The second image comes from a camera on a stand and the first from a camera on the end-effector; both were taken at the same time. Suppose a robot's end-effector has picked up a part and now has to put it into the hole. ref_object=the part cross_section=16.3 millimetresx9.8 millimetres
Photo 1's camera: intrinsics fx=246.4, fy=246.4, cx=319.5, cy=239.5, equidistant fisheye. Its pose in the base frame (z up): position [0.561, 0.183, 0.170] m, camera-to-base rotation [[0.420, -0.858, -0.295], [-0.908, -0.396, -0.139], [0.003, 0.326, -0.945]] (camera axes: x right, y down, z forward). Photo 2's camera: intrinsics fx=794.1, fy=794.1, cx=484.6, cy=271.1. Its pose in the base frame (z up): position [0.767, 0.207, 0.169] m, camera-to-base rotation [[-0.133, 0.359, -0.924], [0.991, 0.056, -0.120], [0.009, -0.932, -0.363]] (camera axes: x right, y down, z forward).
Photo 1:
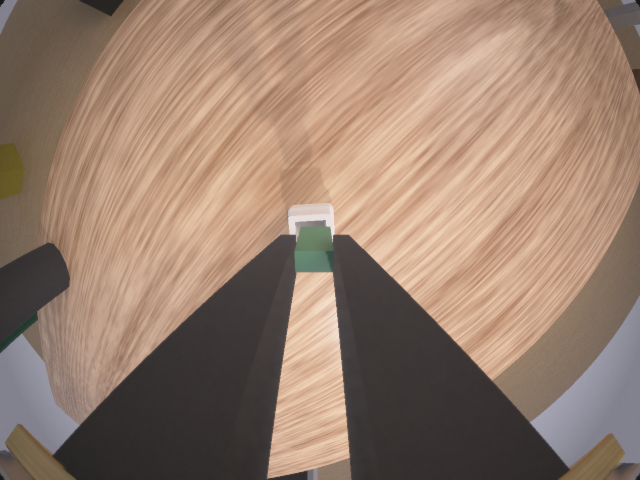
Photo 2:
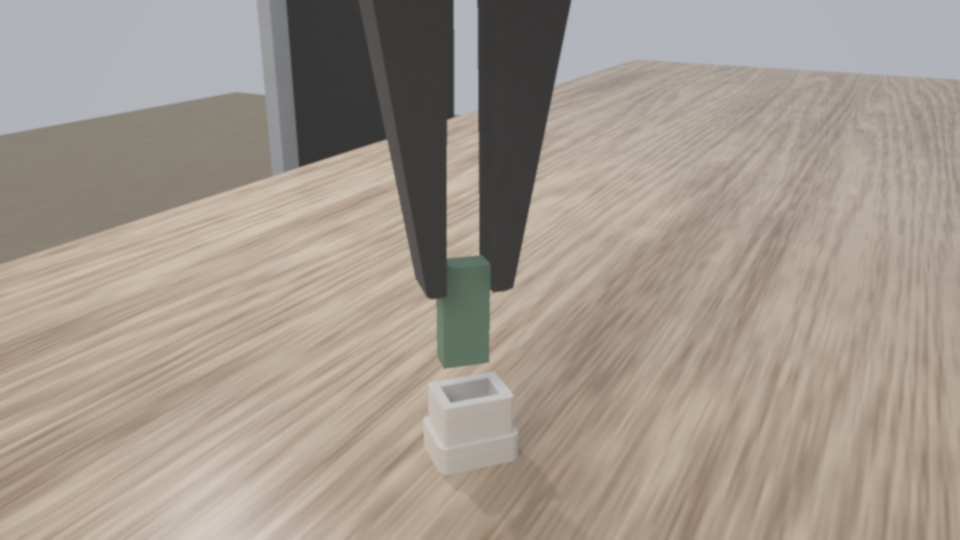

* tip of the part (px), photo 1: (315, 235)
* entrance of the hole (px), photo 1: (310, 230)
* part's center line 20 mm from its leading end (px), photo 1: (315, 247)
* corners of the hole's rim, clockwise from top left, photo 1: (294, 222), (325, 220), (326, 239), (296, 240)
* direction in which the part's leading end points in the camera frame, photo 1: [0.00, -0.33, 0.95]
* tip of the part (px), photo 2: (462, 359)
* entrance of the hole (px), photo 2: (470, 389)
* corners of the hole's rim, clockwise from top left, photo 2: (440, 386), (488, 377), (500, 393), (450, 402)
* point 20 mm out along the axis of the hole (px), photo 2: (470, 339)
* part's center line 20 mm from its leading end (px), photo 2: (462, 307)
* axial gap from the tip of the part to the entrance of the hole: 13.4 mm
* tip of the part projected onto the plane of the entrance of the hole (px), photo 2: (462, 393)
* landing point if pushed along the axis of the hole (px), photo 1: (315, 228)
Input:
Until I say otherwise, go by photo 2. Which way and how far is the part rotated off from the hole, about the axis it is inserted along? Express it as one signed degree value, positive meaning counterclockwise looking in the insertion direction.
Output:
-3°
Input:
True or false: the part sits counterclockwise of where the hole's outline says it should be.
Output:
False.
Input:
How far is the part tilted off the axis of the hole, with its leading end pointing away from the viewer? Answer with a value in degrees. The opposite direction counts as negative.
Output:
0
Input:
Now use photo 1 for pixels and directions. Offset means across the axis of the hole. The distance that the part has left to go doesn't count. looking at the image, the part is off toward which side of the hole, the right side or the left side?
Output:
the right side
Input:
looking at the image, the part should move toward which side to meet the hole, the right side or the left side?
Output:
the left side
